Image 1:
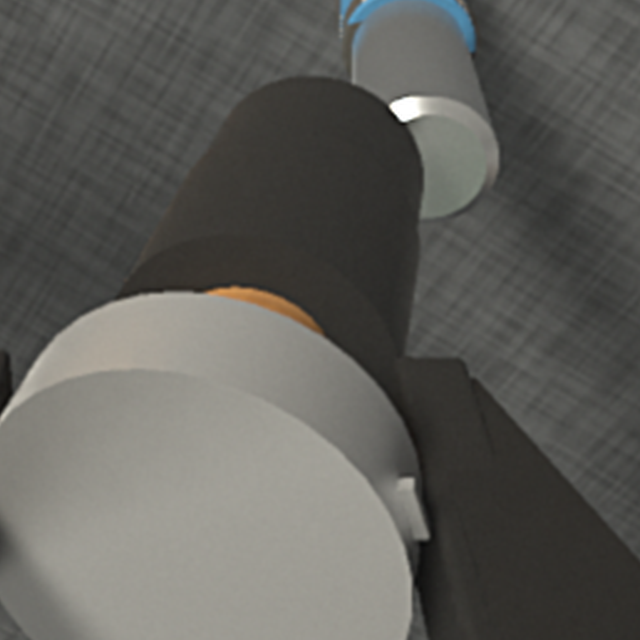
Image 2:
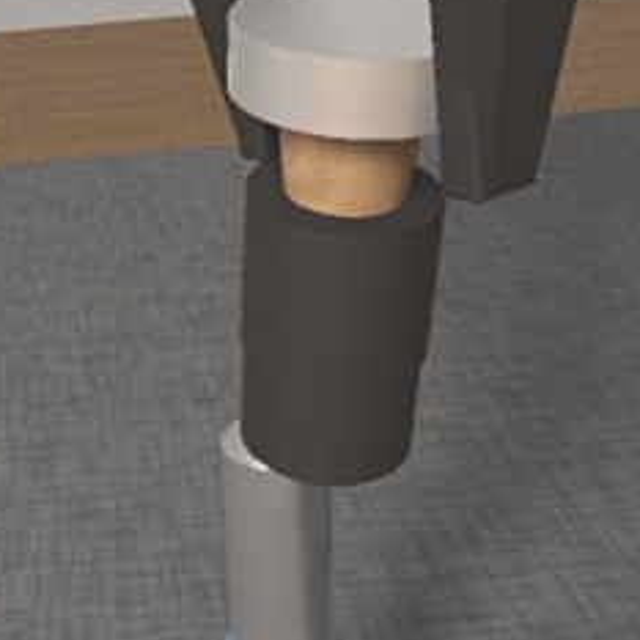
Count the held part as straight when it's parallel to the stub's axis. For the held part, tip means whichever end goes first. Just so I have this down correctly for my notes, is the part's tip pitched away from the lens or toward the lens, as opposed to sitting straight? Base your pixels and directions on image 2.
Away
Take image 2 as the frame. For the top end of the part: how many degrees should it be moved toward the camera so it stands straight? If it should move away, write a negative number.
-6°
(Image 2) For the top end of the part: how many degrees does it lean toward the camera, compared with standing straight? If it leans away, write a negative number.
+6°
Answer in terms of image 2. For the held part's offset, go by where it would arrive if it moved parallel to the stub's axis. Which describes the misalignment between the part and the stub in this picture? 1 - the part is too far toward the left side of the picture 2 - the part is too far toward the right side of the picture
2
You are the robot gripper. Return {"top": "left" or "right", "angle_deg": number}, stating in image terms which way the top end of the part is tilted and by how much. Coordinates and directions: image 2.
{"top": "right", "angle_deg": 5}
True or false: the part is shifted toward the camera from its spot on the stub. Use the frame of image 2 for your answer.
True
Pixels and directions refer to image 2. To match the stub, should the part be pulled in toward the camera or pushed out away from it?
Pushed out
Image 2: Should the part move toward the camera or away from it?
away
